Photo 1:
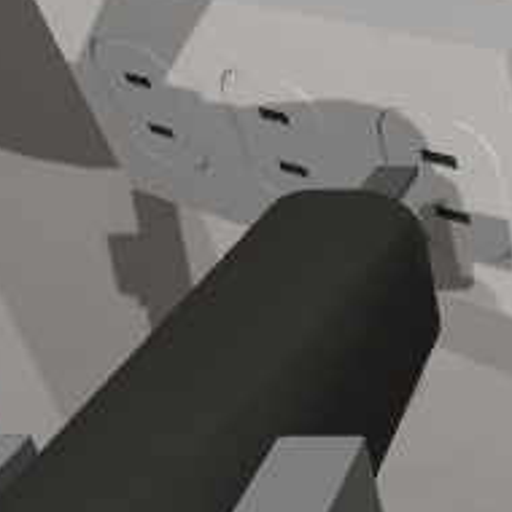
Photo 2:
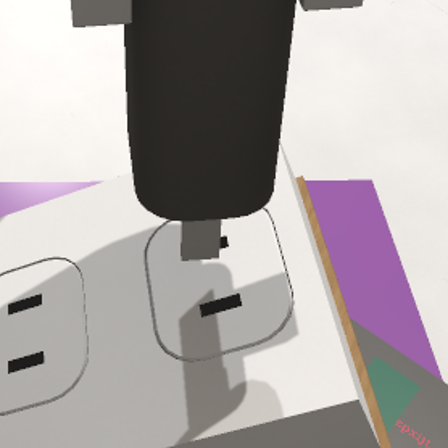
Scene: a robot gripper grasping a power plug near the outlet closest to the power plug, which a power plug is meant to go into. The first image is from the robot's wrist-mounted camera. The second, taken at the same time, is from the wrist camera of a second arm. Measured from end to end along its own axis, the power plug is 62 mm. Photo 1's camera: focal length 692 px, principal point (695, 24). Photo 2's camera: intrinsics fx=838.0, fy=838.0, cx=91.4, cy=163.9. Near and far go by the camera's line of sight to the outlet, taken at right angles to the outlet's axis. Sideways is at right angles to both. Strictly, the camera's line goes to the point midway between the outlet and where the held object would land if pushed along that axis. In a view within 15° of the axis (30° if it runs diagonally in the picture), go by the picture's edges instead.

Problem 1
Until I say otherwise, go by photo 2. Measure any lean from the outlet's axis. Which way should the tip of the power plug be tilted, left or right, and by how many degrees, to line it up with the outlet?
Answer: Right, 22 degrees

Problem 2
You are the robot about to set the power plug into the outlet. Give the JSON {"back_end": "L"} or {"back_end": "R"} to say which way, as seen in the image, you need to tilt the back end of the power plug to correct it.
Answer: {"back_end": "L"}

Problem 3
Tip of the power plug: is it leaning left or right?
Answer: Left.

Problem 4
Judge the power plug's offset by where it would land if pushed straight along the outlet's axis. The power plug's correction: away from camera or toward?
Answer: Toward the camera.

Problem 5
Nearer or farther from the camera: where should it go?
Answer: nearer
